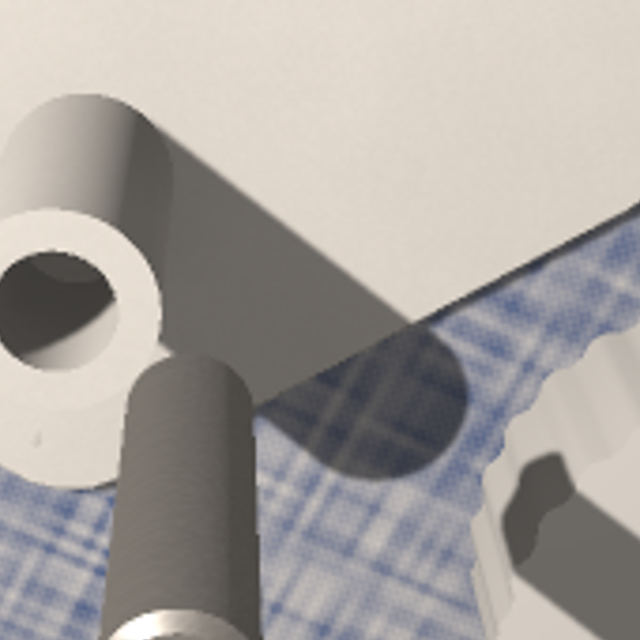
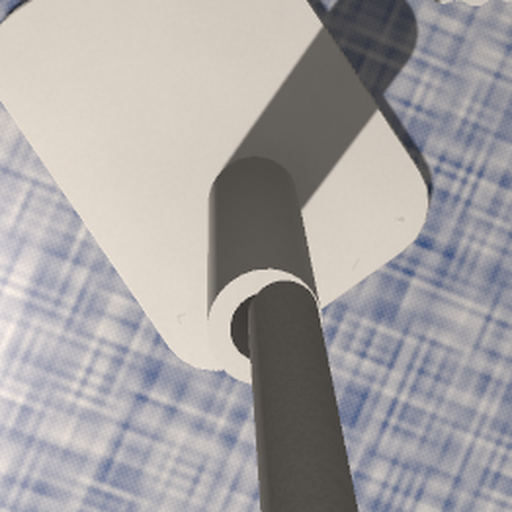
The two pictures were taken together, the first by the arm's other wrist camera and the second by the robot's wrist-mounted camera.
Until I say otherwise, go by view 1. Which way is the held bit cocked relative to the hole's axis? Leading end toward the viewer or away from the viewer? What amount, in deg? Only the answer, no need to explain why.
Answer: 0°
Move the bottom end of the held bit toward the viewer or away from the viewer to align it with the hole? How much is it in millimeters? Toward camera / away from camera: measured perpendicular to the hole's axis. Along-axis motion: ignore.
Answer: Toward, 0.3 mm
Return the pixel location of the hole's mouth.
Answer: (54, 312)
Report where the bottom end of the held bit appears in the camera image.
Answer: (190, 407)
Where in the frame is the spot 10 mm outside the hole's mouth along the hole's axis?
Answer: (43, 356)
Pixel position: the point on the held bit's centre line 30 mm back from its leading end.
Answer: (182, 602)
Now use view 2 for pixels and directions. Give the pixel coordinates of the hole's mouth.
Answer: (264, 327)
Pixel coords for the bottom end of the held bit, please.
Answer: (282, 311)
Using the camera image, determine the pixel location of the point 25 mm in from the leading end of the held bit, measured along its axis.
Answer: (301, 453)
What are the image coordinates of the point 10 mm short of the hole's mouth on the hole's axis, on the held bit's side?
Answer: (269, 371)
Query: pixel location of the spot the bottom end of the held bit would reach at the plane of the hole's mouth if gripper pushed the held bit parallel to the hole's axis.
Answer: (274, 250)
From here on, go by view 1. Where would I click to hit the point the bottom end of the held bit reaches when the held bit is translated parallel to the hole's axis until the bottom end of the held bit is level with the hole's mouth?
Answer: (193, 336)
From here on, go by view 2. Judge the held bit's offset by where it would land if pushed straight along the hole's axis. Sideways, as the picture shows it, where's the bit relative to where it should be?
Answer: Too far right
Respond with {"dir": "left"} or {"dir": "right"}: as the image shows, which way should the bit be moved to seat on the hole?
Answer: {"dir": "left"}
